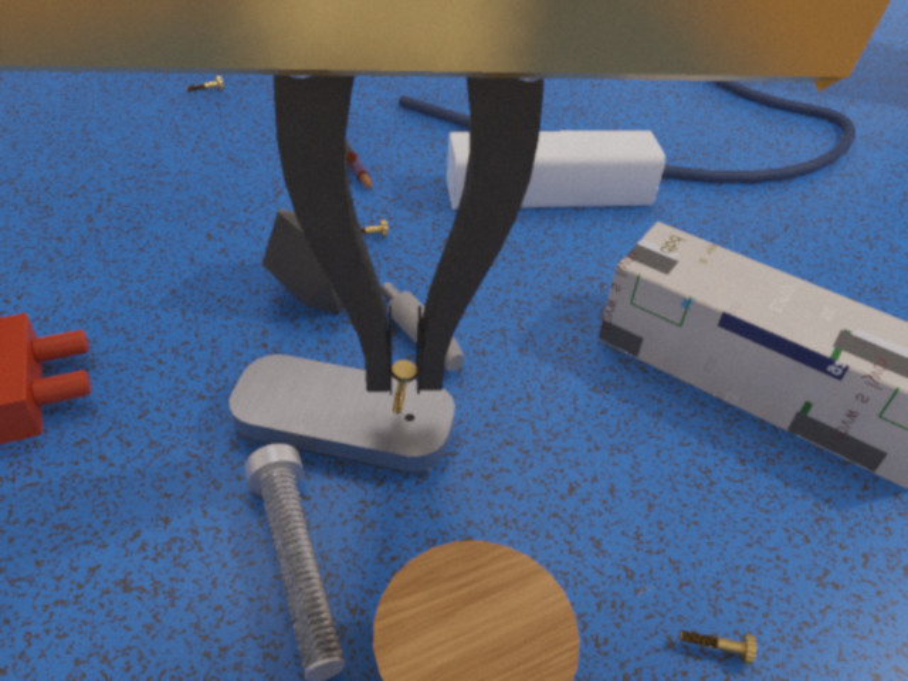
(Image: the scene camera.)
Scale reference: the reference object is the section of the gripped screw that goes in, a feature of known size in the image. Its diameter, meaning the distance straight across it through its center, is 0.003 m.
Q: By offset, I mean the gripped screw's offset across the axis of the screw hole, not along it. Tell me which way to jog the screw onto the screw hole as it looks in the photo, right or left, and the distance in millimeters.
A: Right, 3.8 millimeters
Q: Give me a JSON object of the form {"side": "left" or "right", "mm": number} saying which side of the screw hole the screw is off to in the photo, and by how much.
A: {"side": "left", "mm": 3.8}
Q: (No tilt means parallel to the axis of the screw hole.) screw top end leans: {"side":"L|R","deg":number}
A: {"side":"R","deg":6.8}
